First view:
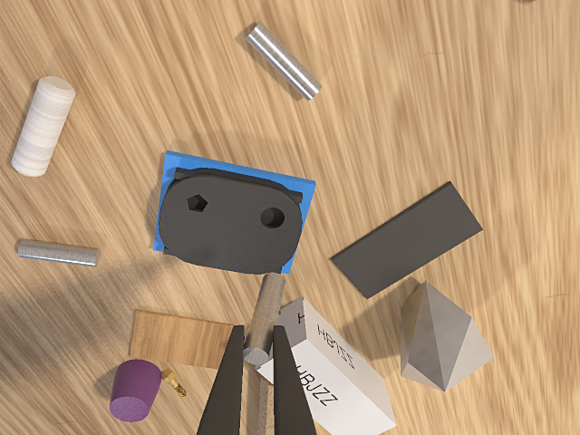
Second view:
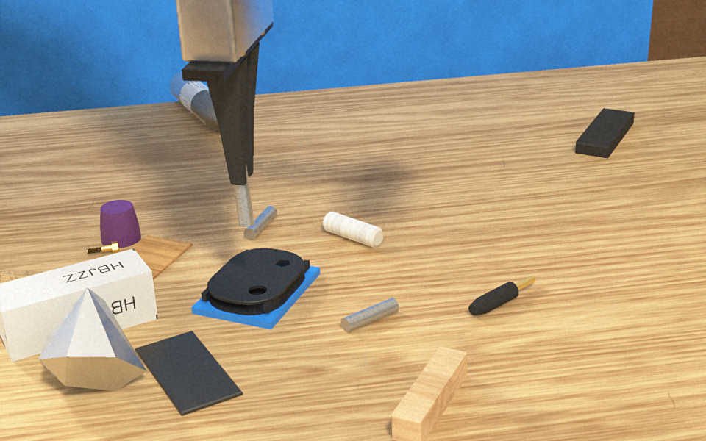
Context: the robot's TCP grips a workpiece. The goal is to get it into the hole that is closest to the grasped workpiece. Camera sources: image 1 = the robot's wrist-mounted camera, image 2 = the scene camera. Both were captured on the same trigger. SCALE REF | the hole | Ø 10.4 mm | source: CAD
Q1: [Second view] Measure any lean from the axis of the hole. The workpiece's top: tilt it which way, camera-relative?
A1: Toward the camera.

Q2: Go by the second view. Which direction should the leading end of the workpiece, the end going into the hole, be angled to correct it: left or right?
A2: left

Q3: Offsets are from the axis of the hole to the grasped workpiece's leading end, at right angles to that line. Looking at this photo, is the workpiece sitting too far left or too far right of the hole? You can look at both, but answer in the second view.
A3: It's sitting too far left.

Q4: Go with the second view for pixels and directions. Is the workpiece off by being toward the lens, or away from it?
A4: Away from the lens, 0.7 mm.

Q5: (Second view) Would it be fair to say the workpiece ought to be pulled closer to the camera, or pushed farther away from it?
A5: pulled
